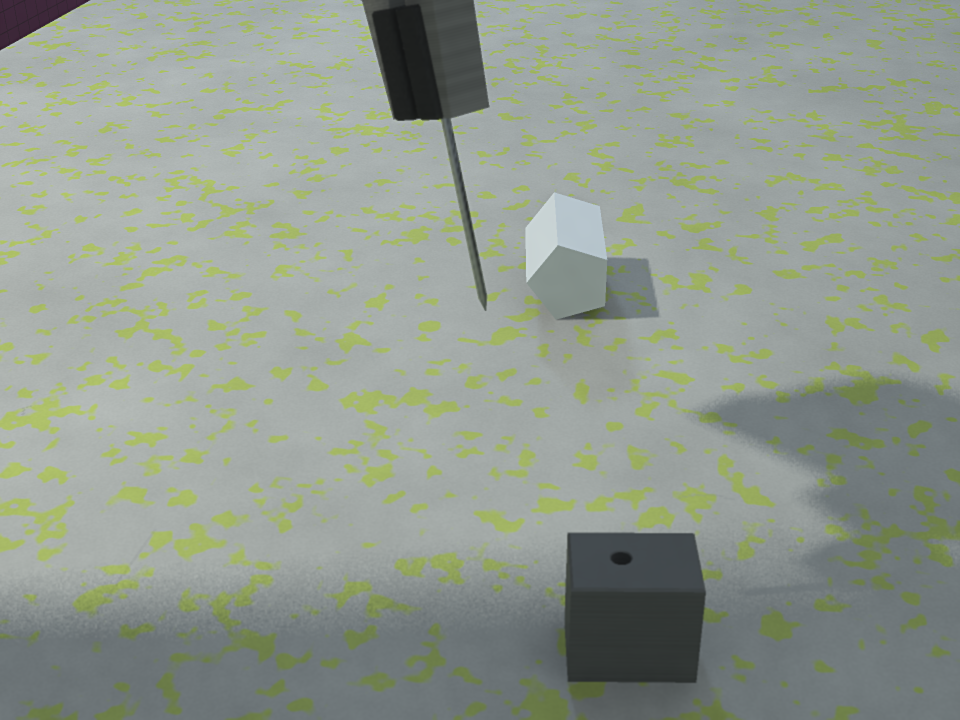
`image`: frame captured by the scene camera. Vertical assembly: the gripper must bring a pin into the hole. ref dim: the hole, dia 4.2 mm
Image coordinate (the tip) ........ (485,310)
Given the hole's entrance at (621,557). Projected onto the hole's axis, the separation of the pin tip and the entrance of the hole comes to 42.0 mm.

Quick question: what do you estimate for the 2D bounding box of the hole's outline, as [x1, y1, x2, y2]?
[610, 551, 631, 564]
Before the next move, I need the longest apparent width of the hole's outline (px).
21 px
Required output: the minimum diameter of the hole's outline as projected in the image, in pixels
13 px
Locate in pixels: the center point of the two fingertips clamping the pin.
(440,113)
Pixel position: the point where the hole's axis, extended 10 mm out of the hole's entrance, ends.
(623,518)
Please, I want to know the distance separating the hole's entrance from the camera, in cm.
26.4 cm
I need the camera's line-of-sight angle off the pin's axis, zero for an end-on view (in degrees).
75 degrees
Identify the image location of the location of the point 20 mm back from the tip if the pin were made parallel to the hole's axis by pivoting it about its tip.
(485,220)
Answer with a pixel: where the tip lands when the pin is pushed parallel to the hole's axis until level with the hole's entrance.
(486,478)
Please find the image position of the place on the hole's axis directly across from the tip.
(632,380)
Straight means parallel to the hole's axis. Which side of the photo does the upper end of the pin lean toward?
The left.
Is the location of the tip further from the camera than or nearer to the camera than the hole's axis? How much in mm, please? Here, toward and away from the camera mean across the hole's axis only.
further, 25.6 mm
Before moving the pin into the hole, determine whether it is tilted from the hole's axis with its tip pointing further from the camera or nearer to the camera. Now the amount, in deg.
nearer, 12 degrees
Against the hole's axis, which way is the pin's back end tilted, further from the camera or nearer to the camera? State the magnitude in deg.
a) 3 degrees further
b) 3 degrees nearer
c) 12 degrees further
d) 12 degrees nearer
c
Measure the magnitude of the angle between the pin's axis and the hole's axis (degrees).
17 degrees
